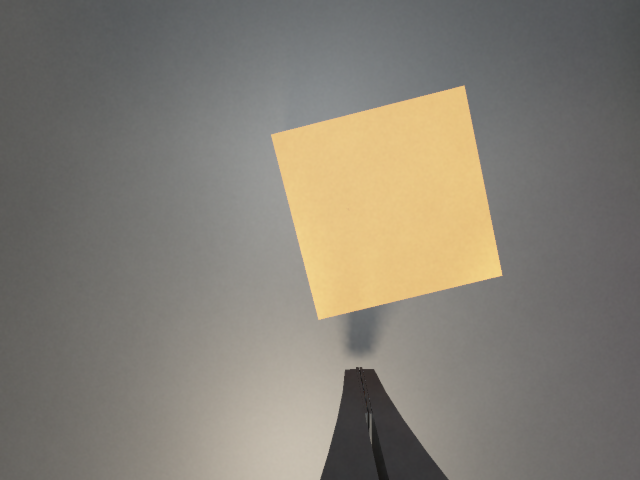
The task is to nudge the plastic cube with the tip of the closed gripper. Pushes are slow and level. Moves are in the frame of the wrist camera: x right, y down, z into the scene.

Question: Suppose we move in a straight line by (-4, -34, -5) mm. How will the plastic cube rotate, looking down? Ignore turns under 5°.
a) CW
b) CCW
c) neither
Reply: a

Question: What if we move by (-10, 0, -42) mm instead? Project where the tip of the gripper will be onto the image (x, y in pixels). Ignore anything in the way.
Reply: (318, 462)

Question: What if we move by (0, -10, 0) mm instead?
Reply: (359, 355)
